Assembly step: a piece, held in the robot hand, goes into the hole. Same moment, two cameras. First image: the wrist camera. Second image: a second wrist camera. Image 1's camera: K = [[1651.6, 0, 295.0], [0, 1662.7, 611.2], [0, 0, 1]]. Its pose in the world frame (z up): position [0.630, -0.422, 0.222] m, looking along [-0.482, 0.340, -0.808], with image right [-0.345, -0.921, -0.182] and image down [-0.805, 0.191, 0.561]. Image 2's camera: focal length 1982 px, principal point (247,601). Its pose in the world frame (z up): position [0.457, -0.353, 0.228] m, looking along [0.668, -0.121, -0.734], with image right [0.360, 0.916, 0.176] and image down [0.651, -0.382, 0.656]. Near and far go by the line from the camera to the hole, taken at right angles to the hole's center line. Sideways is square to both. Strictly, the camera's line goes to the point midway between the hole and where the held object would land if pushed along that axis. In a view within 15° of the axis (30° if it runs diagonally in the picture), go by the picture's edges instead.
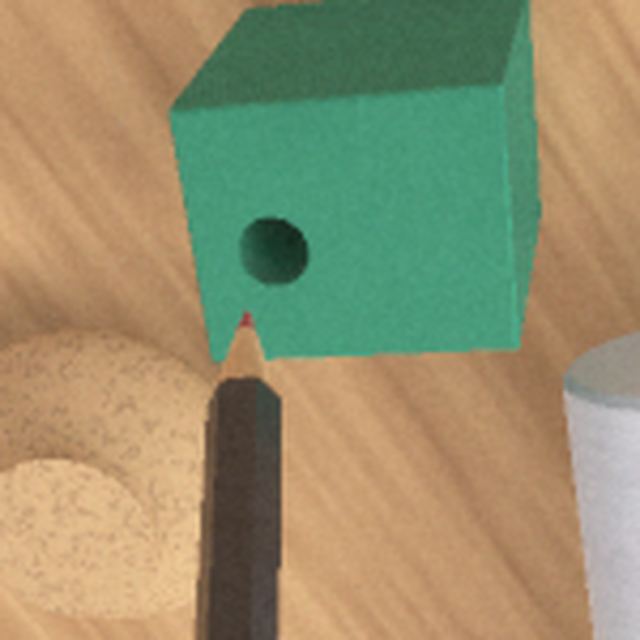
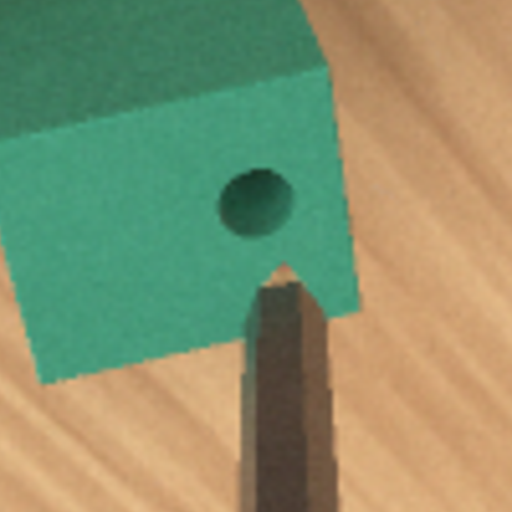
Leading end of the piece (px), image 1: (246,314)
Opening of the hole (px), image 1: (273,252)
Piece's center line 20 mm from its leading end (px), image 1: (243,437)
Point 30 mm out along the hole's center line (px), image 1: (217,366)
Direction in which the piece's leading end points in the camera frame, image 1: [0.00, -0.74, 0.67]
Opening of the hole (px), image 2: (256,204)
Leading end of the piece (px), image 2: (283,267)
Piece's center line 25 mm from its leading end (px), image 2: (285,358)
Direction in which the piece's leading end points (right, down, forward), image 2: [0.01, -0.48, 0.88]
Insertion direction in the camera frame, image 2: [-0.18, -0.66, 0.73]
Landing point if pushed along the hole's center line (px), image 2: (257,194)
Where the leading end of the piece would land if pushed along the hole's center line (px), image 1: (272,261)
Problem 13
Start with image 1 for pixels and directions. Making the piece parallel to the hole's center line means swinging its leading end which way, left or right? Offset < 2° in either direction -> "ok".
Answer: Right
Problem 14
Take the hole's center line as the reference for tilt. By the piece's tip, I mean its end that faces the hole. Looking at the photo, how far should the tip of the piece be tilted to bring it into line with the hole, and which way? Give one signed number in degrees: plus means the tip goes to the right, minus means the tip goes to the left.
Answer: 15°
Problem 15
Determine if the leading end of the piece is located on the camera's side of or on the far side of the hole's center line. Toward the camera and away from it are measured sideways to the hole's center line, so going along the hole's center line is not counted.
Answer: Far side
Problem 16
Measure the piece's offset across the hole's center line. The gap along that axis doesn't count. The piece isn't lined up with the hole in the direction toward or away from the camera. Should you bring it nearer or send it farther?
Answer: Nearer
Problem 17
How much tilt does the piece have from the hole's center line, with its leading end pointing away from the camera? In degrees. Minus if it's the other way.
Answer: -8
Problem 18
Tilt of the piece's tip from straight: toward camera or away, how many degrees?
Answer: Toward, 8°
